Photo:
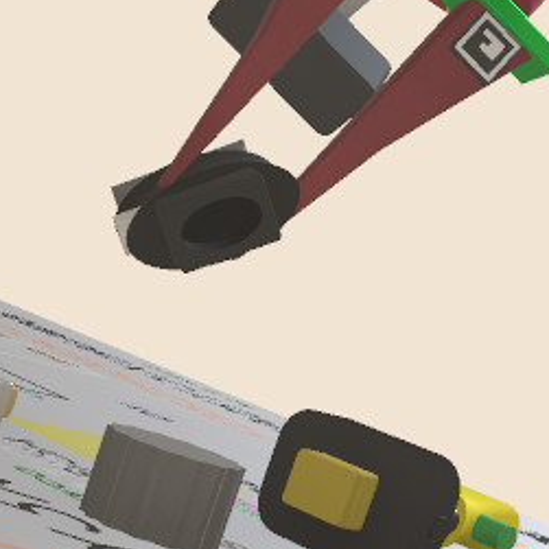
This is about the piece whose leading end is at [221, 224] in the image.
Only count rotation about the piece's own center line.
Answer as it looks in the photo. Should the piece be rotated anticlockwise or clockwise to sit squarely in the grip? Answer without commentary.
anticlockwise
